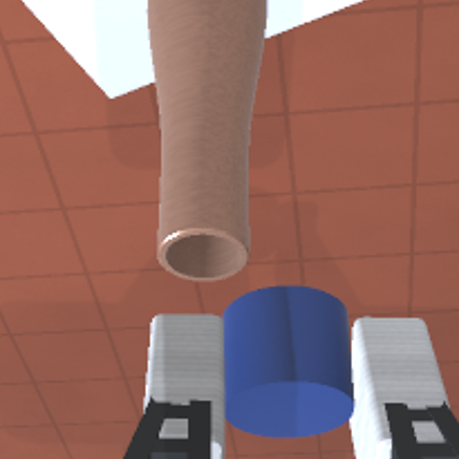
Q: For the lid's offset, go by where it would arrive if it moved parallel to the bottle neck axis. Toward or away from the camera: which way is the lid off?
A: Away from the camera
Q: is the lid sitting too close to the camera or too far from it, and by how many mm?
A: too far from the camera, 4.1 mm
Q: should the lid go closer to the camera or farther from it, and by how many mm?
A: closer to the camera, 4.1 mm
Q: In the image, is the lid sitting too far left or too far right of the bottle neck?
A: Right
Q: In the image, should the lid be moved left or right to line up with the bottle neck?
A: Left
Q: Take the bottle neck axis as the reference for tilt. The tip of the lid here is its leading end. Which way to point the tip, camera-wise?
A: Away from the camera.
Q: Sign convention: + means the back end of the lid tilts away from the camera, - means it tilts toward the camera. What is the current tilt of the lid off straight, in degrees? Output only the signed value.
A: +3
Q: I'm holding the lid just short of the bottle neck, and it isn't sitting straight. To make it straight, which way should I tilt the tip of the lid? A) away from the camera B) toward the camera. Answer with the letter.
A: A
